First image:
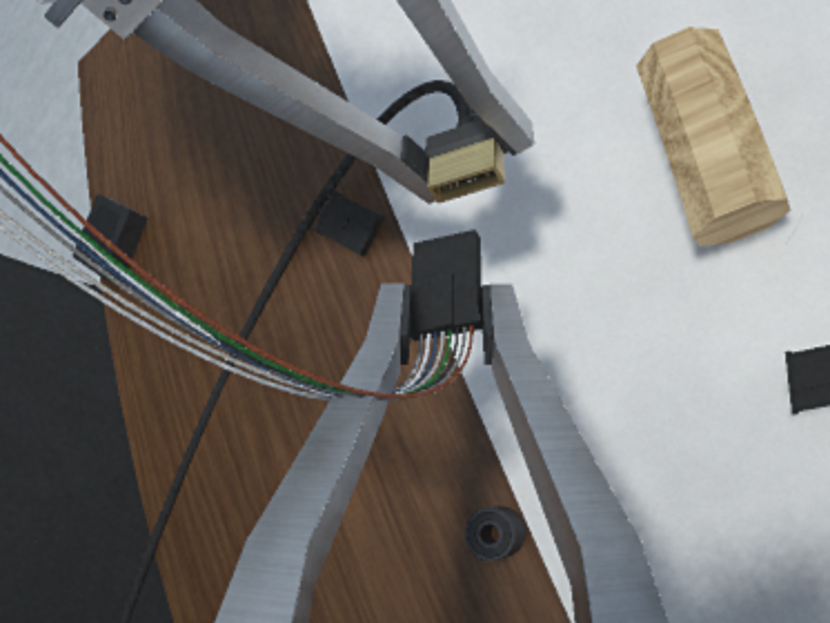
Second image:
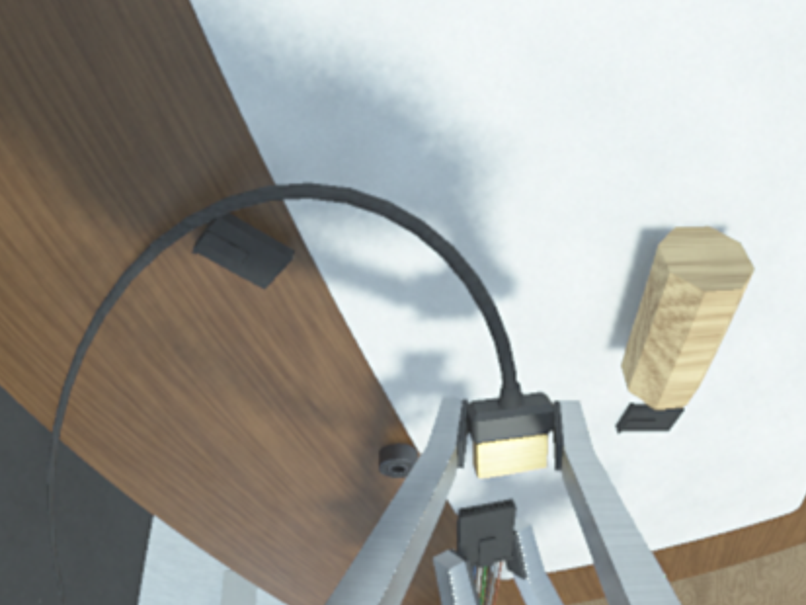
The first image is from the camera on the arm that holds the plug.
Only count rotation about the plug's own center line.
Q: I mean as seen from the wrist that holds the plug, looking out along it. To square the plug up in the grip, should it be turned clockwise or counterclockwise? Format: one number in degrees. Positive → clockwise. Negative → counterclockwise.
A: 21
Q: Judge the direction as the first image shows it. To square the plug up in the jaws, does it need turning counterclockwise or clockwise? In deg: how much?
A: 21° clockwise
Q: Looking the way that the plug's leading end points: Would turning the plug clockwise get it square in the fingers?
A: Yes
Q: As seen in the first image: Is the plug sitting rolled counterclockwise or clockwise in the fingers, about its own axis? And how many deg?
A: 21° counterclockwise
